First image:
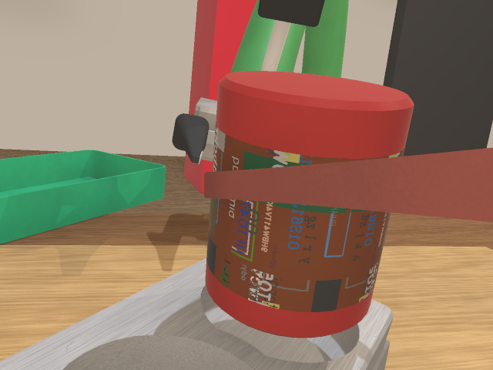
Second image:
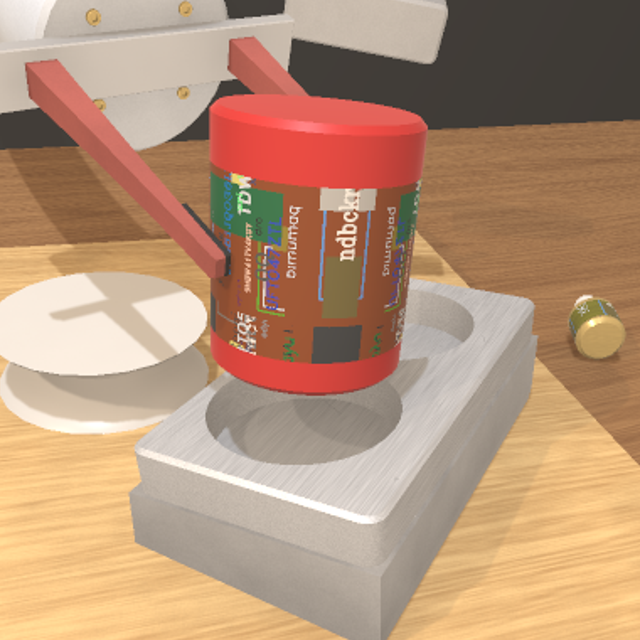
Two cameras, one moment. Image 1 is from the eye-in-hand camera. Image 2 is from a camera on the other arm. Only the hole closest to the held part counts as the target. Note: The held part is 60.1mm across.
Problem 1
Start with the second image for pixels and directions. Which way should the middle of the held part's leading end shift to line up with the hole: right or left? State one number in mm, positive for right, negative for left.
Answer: -1.4
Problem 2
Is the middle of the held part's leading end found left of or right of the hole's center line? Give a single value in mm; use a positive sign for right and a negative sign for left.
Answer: 1.4
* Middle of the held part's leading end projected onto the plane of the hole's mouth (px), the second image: (307, 393)
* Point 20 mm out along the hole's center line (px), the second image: (300, 352)
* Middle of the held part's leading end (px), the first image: (286, 287)
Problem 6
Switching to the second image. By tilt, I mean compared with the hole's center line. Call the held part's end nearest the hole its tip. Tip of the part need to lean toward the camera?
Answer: No
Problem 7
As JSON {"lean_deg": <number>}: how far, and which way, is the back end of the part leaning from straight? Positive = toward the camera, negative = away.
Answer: {"lean_deg": -4}
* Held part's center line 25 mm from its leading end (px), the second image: (309, 281)
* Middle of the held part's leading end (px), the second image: (305, 356)
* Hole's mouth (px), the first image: (279, 308)
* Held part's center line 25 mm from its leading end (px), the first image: (295, 226)
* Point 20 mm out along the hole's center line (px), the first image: (291, 263)
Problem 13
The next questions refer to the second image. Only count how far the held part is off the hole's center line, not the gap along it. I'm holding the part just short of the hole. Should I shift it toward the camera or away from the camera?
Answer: I should shift it toward the camera.
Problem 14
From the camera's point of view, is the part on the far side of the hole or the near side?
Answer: The far side
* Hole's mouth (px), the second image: (304, 407)
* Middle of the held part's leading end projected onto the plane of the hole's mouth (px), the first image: (278, 320)
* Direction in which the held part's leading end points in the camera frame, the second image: [-0.08, 0.87, 0.49]
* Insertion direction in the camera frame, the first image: [-0.20, 0.94, 0.27]
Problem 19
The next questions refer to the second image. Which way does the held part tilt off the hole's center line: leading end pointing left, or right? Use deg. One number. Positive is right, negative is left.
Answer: -6
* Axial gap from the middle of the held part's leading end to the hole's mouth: 14.1 mm
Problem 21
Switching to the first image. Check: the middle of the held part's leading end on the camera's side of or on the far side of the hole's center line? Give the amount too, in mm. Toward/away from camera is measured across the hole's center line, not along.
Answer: 8.5 mm to the camera's side
